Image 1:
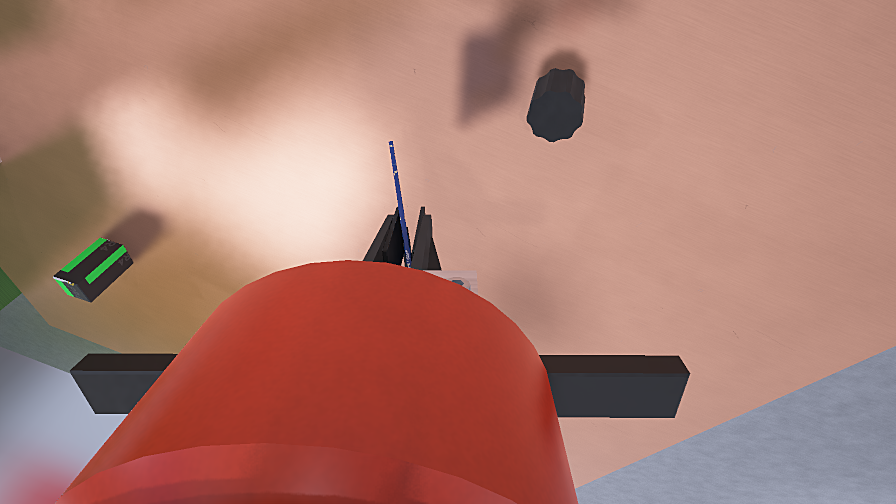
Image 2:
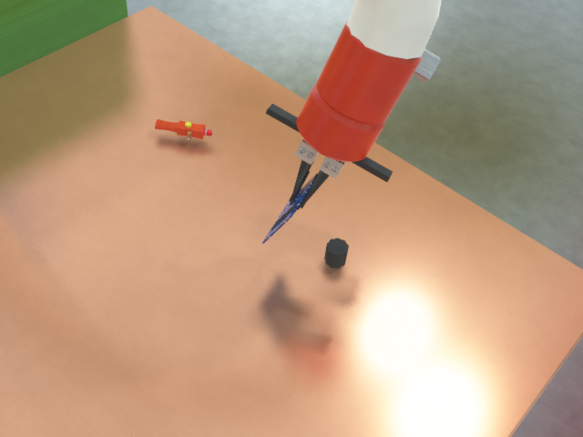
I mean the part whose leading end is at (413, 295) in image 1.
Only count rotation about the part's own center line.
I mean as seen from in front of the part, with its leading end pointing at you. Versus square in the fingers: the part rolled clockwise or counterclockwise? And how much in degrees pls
clockwise, 11.1°
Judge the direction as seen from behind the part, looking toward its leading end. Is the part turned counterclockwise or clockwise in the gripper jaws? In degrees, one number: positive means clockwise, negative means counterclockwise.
-11.1
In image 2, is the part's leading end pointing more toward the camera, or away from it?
toward
